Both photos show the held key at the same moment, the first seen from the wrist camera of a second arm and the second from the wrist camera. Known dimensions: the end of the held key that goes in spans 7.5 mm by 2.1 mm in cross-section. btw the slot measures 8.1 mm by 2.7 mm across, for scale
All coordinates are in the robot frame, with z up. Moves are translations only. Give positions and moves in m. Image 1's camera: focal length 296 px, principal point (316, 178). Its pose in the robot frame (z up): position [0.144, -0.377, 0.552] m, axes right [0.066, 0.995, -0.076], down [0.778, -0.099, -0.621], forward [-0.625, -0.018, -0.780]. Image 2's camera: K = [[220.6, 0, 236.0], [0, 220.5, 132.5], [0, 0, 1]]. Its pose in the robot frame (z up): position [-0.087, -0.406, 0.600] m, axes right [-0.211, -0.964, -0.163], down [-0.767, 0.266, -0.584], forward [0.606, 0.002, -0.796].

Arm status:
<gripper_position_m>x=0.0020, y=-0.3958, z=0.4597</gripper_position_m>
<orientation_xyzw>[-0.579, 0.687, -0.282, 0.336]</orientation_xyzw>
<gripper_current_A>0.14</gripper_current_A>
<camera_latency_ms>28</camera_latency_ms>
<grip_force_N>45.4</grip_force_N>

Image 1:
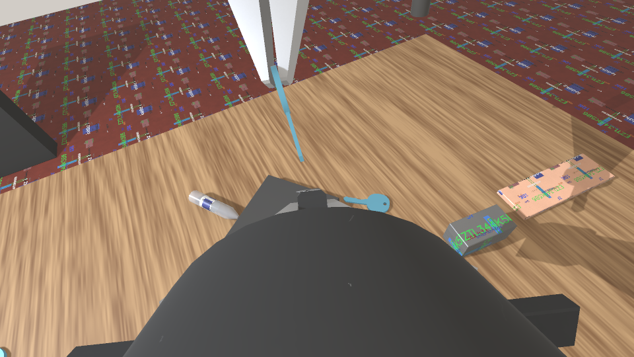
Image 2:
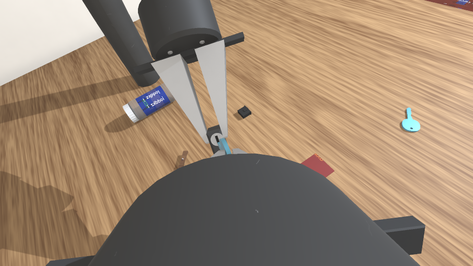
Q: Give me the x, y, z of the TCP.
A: x=0.0020, y=-0.3958, z=0.4597
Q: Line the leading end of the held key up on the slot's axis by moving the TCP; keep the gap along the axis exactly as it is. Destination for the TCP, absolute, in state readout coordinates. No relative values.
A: x=0.0030, y=-0.3941, z=0.4609
